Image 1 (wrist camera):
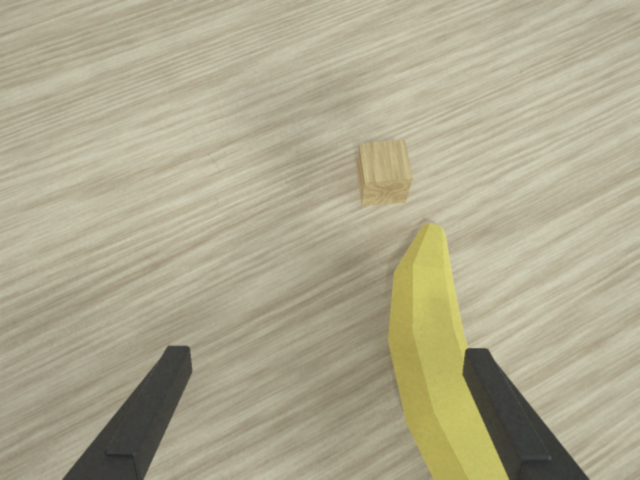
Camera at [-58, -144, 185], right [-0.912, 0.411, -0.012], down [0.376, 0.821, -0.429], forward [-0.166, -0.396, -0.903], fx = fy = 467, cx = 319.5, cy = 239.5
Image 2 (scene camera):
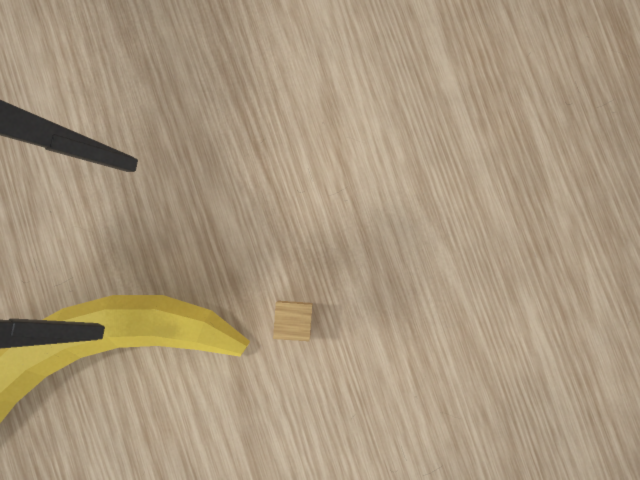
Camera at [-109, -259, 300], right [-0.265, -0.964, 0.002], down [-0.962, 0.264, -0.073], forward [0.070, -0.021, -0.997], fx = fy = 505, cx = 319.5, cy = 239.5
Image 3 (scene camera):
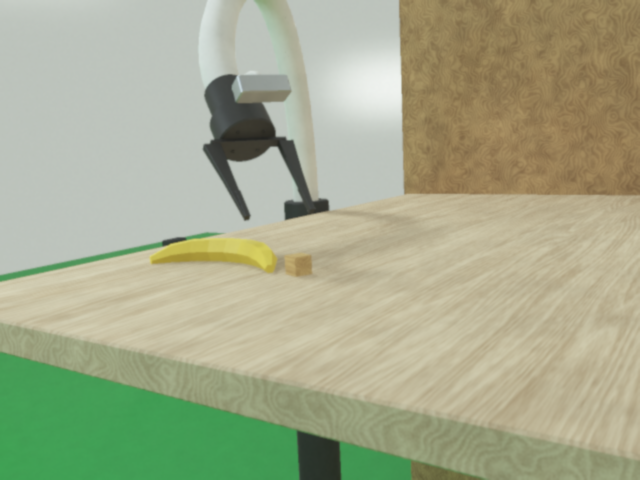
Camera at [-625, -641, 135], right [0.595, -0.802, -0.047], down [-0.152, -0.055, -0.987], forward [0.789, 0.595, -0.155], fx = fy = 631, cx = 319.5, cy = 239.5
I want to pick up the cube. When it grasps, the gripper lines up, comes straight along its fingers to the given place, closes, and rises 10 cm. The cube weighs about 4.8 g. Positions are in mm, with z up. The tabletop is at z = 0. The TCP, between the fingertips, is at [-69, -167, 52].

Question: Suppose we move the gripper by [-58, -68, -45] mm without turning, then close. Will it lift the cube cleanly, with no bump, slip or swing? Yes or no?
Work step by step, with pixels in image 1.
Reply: Open fingertips: [296, 183] and [467, 183]
Their height above the table: 8 mm
Way in: clear.
The fingers overlap it by 14 mm from their tips.
Width at the pads: 20 mm
Once gripped, the pads press on it head-on.
Weight: about 4.8 g
Center of mass: [382, 173]
The pads can hold that.
Answer: Yes

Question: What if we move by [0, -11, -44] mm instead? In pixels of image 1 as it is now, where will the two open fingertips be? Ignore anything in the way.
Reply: [213, 357] and [416, 358]

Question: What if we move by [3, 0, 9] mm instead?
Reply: [172, 357] and [462, 359]
